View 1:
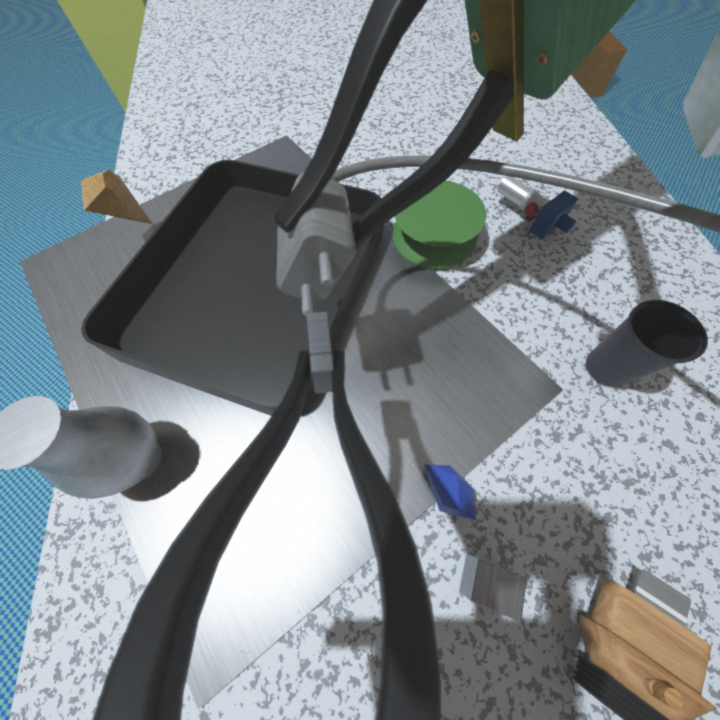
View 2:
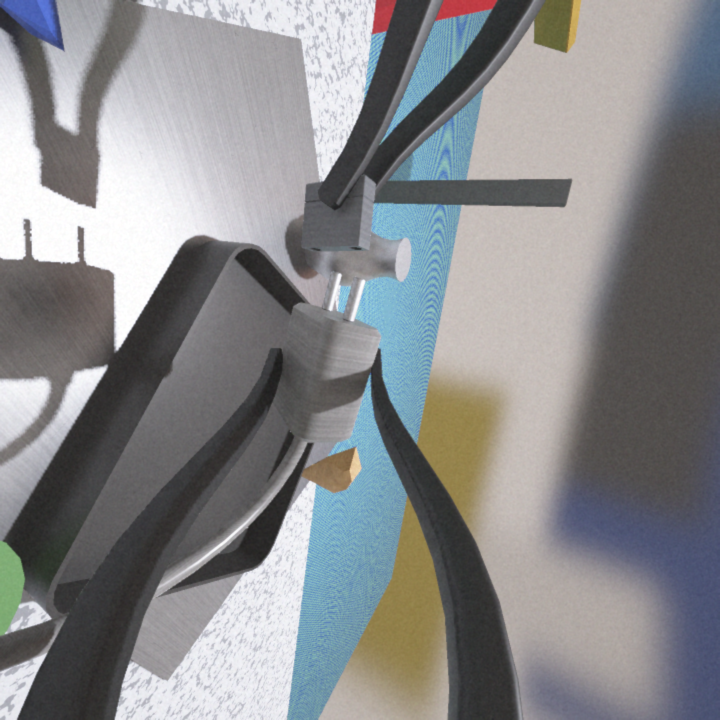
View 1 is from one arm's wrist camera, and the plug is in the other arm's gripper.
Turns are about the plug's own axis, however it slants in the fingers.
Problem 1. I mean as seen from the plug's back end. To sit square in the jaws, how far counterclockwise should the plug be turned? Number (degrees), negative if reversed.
31
